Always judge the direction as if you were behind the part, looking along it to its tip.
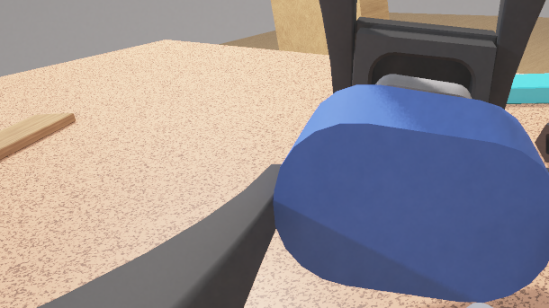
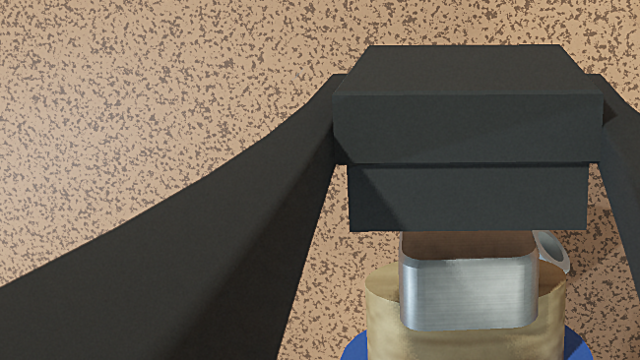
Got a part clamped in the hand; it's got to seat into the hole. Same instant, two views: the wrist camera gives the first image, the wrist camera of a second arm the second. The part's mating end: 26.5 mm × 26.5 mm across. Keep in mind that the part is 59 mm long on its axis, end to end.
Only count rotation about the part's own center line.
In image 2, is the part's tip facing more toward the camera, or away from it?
Toward
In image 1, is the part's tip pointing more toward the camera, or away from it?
Away
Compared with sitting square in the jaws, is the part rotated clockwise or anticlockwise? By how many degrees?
Clockwise, 8 degrees
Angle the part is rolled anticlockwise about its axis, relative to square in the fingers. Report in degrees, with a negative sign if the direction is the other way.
-8
